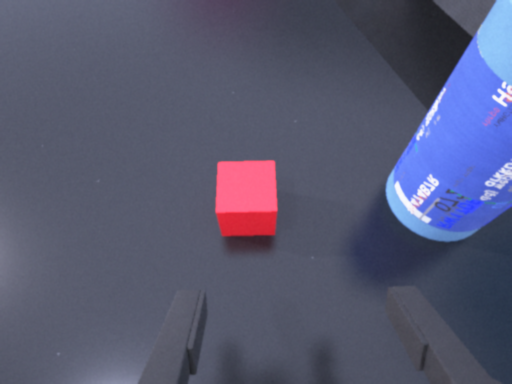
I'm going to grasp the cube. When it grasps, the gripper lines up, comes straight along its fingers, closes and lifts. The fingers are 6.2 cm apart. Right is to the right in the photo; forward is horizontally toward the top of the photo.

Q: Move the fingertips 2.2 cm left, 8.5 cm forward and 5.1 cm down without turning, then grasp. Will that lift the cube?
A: Yes.

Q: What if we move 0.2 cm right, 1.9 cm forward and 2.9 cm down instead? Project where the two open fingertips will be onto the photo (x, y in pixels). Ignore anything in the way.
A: [223, 272] and [361, 270]

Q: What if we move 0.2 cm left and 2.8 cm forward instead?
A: [206, 228] and [366, 225]

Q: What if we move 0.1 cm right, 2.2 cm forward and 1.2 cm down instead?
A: [216, 253] and [368, 250]

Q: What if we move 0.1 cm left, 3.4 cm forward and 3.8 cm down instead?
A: [221, 248] and [347, 246]
